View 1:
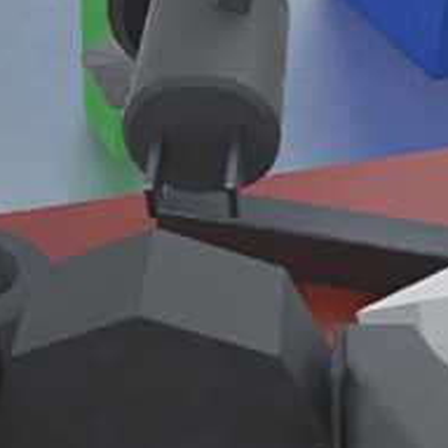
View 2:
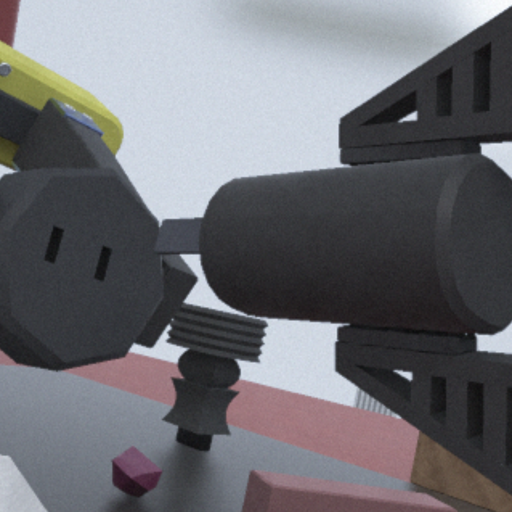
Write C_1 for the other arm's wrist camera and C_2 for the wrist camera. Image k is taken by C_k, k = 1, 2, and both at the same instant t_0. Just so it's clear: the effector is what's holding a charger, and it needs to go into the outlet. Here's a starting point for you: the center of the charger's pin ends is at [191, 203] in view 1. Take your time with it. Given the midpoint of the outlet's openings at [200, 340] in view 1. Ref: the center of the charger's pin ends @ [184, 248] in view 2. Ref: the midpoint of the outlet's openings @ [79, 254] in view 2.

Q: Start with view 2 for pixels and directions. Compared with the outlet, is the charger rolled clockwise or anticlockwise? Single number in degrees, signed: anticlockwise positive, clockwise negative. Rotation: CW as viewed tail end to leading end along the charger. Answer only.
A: -1
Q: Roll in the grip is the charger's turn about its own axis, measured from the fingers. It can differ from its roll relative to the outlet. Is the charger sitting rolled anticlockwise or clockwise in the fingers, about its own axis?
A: Clockwise
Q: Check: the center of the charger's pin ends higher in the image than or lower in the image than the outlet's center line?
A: Higher
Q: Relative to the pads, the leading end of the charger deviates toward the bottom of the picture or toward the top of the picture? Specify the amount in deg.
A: Down, 1 deg
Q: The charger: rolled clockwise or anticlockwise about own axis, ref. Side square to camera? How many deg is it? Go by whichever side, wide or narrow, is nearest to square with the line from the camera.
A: Clockwise, 20 deg
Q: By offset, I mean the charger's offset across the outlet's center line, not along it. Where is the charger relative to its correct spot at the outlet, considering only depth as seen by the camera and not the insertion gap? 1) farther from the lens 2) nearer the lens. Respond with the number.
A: 1
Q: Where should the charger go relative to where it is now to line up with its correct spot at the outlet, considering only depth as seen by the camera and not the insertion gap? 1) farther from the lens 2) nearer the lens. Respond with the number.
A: 2
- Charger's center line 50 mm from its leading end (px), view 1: [216, 40]
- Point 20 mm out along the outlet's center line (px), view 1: [211, 250]
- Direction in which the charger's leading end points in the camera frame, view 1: [0.00, 0.72, -0.70]
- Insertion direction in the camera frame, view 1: [0.00, 0.72, -0.70]
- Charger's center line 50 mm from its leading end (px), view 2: [415, 246]
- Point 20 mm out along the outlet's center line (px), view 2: [137, 254]
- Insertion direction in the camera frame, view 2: [-0.71, 0.00, 0.70]
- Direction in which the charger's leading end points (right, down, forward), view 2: [-0.71, 0.00, 0.70]
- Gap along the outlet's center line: 28.8 mm
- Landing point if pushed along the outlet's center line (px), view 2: [96, 249]
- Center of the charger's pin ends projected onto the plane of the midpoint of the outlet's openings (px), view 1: [171, 328]
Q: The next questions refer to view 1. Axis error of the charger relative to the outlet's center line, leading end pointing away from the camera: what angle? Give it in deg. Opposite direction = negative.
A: 0
